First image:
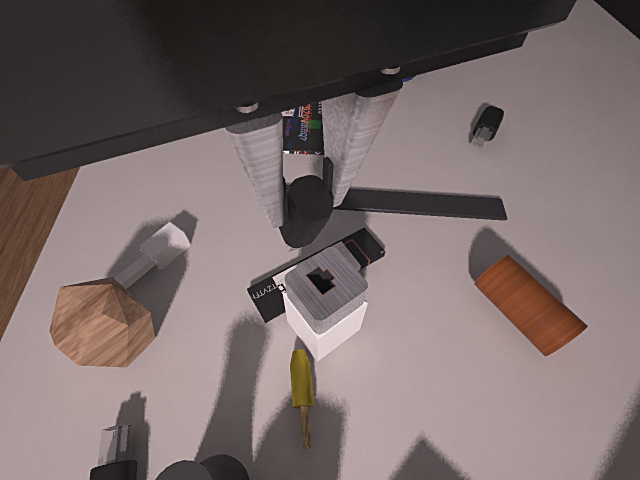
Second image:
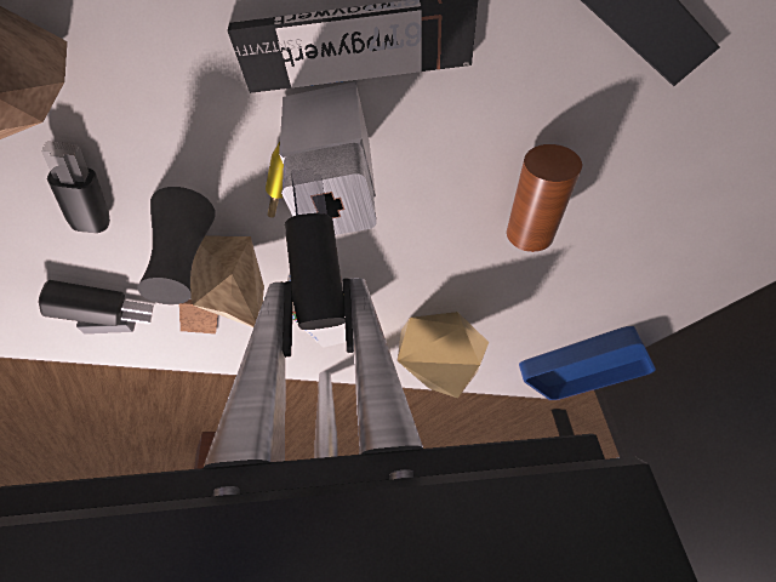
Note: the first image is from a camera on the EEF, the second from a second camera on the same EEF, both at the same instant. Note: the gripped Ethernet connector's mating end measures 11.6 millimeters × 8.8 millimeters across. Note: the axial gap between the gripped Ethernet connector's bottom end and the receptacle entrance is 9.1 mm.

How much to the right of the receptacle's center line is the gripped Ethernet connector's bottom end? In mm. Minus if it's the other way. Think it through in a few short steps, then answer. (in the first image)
Tip at (290,238), receptacle at (320,280)
Gap along the axis ≈ 9.1 mm
Pushed straight in, it lands at (291,249)
Its miss has a component of 28.1 px to the left
Scale that way ≈ 2.18 px/mm
Offset = 28.1 / 2.18 = 12.9 mm
=> -12.9

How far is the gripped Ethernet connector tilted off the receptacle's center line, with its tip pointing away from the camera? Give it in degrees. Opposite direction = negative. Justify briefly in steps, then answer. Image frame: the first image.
Tip at (290,238)
30 mm back along its center line: (303,214)
If it were straight, that would be at (285,193)
The difference has a component of 18.0 px nearer to the camera
At about 2.02 px/mm, that's 18.0 / 2.02 = 8.9 mm
Its tail end leans asin(8.9 / 30) = 17° that way, so its tip points further from the camera
=> 17

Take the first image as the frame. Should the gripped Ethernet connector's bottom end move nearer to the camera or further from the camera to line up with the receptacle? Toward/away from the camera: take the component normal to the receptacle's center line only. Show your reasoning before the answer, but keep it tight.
The first image: tip at (290,238), receptacle at (320,280)
The second image: tip at (303,179), receptacle at (326,206)
Let g be the gap along the axis, d the offset away from the first image's camera, and s the offset to the right in the first image
s ≈ -12.9 mm
In the first image it looks 18.4 mm out along the axis: 0.47 g + 0.88 d + 0.08 s = 18.4
In the second image it looks -8.2 mm out along the axis: 0.7 g - 0.67 d + 0.24 s = -8.2
Solving: g = 9.2 mm, d = 17.2 mm
=> nearer

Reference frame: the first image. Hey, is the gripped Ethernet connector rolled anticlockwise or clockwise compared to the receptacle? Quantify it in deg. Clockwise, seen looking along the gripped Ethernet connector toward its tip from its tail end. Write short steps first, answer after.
Across its tip, its midline runs from (285,226) to (294,250)
Matched to the receptacle, that would run from (283,227) to (297,249)
So it's rolled about 12° clockwise
=> 12 degrees clockwise

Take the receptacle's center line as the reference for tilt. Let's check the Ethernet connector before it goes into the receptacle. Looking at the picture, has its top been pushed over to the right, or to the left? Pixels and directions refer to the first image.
Right

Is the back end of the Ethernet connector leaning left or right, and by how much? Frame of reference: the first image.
Right, 12°
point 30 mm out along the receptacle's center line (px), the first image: (321,242)
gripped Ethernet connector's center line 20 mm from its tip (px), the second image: (311,240)
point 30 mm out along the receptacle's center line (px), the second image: (327,273)
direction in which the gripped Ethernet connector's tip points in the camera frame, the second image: [-0.15, -0.97, 0.21]
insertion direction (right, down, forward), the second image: [-0.10, -0.83, 0.55]
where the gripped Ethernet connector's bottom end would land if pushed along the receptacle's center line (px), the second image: (304,159)

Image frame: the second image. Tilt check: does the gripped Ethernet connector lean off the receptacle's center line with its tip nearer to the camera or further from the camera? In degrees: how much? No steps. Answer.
20 degrees nearer

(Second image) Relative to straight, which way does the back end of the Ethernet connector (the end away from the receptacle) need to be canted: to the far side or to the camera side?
Camera side
